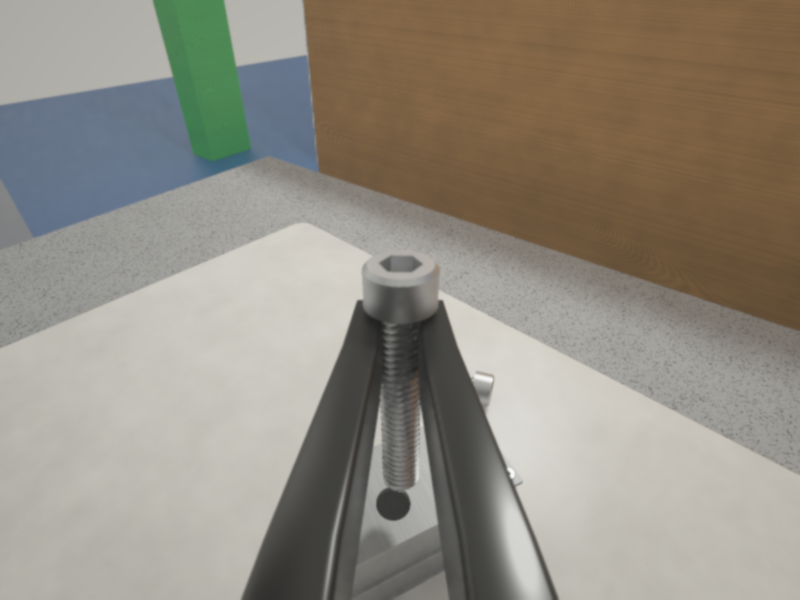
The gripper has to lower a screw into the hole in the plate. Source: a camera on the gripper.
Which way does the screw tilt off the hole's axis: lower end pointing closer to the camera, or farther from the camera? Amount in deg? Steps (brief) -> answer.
Lower end at (400, 476)
50 mm back along its center line: (400, 388)
If it were straight, that would be at (404, 401)
The difference has a component of 14.3 px farther from the camera
At about 2.14 px/mm, that's 14.3 / 2.14 = 6.7 mm
Its tail end leans asin(6.7 / 50) = 8° that way, so its lower end points closer to the camera
So: Closer, 8°

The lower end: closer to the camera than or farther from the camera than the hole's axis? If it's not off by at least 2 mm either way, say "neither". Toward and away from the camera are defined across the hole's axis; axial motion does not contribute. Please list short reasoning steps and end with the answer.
Lower end at (400, 476), hole at (393, 503)
Gap along the axis ≈ 24.2 mm
Pushed straight in, it lands at (399, 504)
Its miss has a component of 1.0 px closer to the camera
Scale that way ≈ 2.11 px/mm
Offset = 1.0 / 2.11 = 0.5 mm
So: neither

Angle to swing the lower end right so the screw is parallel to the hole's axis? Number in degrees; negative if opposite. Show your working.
Lower end at (400, 476)
50 mm back along its center line: (400, 388)
If it were straight, that would be at (404, 401)
The difference has a component of 4.3 px left
At about 2.72 px/mm, that's 4.3 / 2.72 = 1.6 mm
Its tail end leans asin(1.6 / 50) = 2° that way, so its lower end points right
So: -2
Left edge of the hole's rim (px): (375, 502)
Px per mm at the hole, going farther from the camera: 2.1
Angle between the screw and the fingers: 90°
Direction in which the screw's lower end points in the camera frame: [0.00, 0.87, 0.50]
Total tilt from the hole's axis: 8°
